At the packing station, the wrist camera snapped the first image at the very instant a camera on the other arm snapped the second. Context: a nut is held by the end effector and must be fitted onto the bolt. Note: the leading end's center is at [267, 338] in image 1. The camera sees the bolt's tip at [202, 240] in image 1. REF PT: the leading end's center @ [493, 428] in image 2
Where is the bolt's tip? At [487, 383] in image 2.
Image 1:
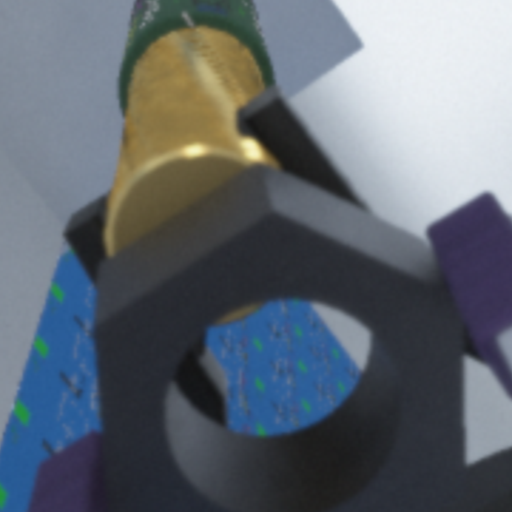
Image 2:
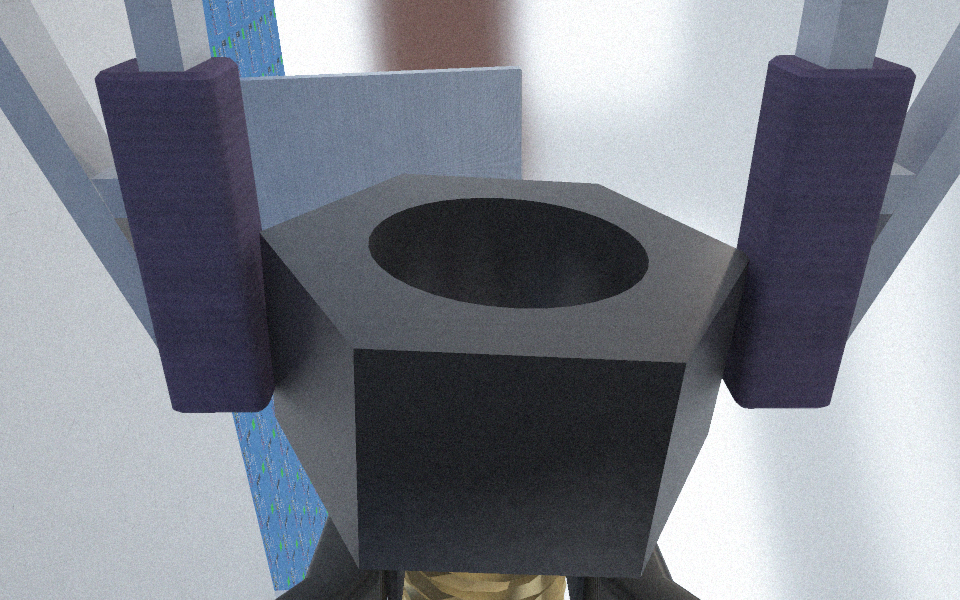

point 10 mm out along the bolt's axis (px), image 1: [203, 270]
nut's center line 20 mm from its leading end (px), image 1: [284, 410]
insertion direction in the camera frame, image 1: [-0.04, -0.23, 0.97]
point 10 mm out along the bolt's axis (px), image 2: [489, 310]
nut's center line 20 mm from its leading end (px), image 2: [508, 248]
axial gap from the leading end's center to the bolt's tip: 3.5 mm
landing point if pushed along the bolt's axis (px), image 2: [492, 455]
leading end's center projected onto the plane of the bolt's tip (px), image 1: [265, 326]

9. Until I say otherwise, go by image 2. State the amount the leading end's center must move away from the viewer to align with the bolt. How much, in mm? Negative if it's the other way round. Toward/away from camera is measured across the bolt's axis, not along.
13.5

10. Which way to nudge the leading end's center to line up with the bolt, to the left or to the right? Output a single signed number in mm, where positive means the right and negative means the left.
-0.9

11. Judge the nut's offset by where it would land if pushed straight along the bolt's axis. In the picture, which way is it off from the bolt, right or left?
right

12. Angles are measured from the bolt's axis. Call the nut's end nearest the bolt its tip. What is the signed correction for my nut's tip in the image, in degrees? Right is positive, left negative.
2°

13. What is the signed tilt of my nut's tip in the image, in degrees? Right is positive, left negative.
-2°

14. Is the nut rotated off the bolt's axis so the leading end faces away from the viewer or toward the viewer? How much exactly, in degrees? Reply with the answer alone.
0 degrees
